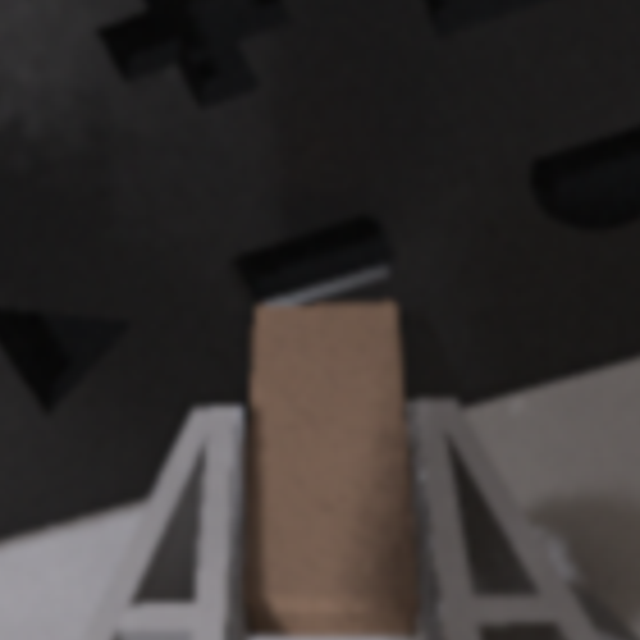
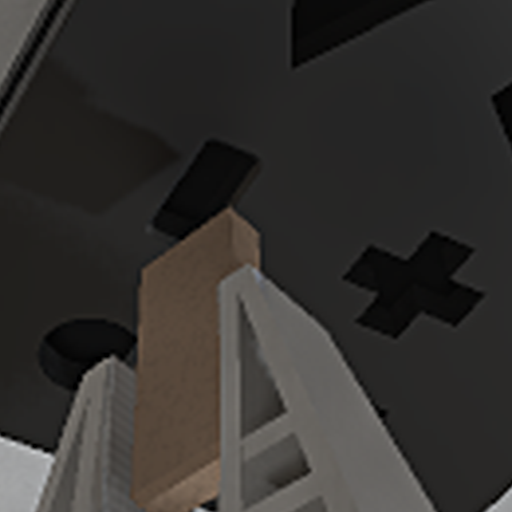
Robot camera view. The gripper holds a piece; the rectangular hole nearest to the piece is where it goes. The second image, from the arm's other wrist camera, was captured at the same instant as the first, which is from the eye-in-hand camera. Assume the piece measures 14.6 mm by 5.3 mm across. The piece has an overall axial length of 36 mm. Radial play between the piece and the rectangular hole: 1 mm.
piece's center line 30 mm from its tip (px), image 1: (330, 559)
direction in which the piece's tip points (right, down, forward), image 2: [0.05, -0.46, 0.89]
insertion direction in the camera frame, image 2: [0.03, -0.51, 0.86]
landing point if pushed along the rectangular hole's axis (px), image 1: (323, 264)
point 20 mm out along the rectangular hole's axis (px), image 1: (318, 392)
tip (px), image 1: (326, 317)
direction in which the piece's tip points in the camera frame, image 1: [0.05, -0.56, 0.83]
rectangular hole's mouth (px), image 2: (202, 197)
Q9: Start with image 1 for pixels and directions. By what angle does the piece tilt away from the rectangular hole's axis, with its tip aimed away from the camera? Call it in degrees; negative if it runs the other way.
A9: -3
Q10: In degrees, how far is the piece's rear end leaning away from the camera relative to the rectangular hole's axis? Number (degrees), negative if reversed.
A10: 3
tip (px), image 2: (198, 247)
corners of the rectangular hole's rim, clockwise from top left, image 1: (231, 263), (372, 217), (395, 267), (257, 310)
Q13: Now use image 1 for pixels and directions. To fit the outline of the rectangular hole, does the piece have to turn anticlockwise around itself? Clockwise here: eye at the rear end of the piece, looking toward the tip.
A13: yes
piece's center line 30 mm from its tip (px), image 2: (202, 434)
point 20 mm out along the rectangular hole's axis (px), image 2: (208, 307)
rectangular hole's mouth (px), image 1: (313, 265)
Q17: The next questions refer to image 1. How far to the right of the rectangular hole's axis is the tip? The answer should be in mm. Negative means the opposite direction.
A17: 1
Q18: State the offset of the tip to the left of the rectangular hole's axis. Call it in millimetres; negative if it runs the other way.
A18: -1
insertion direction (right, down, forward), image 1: [0.03, -0.51, 0.86]
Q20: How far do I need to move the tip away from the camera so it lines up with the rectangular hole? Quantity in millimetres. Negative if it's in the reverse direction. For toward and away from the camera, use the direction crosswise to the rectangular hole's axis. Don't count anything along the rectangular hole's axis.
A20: 0
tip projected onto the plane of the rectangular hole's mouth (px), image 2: (196, 202)
